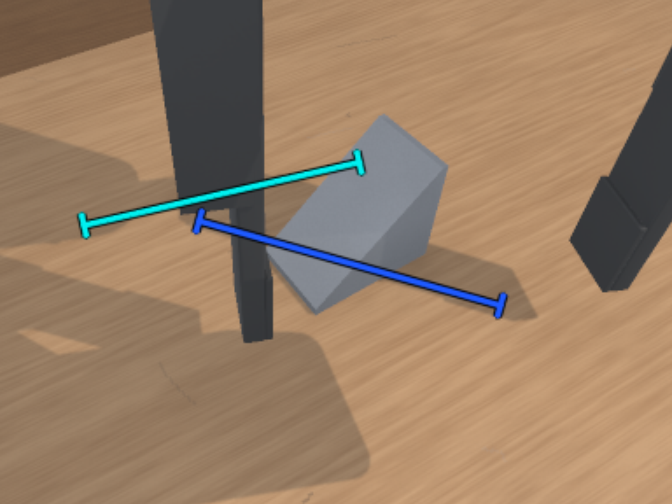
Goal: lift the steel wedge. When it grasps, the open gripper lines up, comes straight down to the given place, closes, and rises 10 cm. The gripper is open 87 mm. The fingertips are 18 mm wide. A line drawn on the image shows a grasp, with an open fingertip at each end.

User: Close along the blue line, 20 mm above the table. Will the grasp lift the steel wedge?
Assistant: No.
